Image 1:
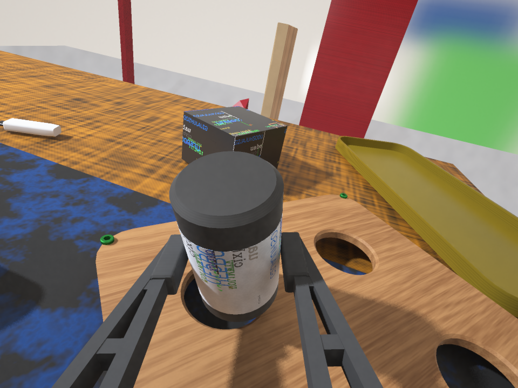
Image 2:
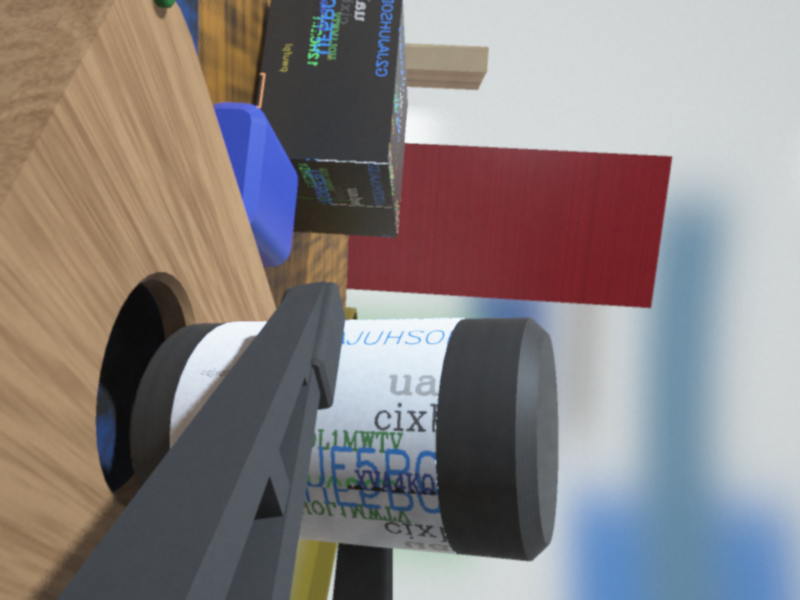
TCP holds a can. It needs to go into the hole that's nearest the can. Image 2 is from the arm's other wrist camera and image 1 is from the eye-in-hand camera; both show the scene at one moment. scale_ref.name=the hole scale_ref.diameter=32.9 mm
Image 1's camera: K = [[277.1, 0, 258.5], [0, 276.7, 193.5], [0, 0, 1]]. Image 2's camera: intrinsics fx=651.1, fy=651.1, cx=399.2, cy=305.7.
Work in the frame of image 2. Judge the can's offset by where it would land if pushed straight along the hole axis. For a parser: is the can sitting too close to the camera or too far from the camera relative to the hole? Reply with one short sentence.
It is too far from the camera.
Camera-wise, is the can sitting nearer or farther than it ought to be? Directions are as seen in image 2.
farther
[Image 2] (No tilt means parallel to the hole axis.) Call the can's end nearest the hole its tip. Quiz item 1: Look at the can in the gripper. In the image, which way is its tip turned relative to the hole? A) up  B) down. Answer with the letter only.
B
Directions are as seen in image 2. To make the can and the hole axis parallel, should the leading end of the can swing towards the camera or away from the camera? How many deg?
Towards, 16°
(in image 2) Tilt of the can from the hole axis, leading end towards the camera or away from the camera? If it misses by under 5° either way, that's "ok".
Away
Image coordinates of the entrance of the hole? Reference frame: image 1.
(225, 289)
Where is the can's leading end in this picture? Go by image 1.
(239, 285)
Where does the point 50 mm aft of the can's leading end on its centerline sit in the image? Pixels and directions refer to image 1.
(227, 191)
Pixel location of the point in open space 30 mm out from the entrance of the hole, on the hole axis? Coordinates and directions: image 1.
(235, 233)
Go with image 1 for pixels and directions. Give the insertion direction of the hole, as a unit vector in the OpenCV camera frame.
[-0.18, 0.84, 0.50]
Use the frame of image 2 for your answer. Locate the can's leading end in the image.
(190, 421)
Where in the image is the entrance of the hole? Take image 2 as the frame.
(156, 387)
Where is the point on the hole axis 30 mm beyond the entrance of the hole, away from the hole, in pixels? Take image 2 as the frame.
(350, 401)
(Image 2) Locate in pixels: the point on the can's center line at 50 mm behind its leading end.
(515, 434)
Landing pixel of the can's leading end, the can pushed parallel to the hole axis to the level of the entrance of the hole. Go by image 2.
(157, 419)
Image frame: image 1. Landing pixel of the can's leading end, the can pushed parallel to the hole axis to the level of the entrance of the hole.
(237, 294)
